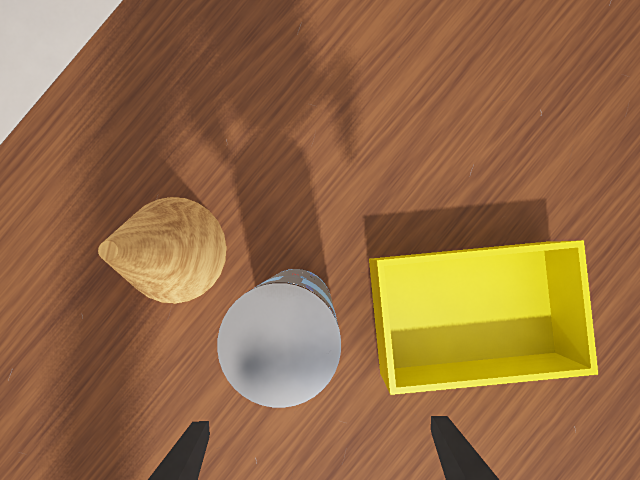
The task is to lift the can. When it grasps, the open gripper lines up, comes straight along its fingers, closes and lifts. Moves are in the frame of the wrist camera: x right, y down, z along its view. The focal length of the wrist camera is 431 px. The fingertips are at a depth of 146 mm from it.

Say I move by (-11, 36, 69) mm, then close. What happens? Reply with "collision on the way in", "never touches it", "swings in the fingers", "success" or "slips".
never touches it

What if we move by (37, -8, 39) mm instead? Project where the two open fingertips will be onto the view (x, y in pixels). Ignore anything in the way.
(319, 370) and (494, 366)

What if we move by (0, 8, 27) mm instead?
(226, 418) and (413, 413)

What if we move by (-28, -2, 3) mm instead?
(129, 416) and (347, 411)

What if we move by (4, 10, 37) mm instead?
(241, 413) and (418, 409)

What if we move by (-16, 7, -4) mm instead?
(158, 454) and (386, 449)

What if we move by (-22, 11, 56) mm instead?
(192, 398) and (352, 394)

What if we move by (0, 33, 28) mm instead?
(227, 479) and (413, 475)
